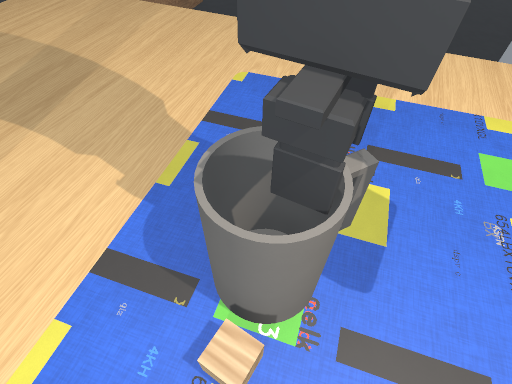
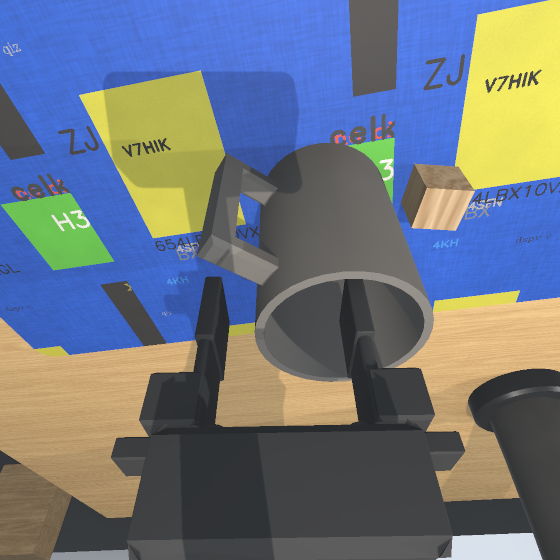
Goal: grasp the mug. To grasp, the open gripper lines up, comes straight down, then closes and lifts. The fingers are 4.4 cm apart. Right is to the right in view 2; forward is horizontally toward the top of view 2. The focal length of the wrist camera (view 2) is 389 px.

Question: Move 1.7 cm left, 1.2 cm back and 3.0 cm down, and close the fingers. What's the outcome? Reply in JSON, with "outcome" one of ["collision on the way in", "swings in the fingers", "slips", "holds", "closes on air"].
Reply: {"outcome": "holds"}

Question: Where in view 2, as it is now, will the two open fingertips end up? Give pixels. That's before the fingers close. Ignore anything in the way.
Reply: (196, 270) and (293, 268)

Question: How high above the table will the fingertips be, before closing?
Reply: 5.8 cm

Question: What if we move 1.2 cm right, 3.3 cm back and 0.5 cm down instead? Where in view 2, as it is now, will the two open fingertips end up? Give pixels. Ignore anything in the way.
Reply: (260, 341) and (358, 339)

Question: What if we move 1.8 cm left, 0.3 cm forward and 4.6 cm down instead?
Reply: (194, 222) and (290, 219)
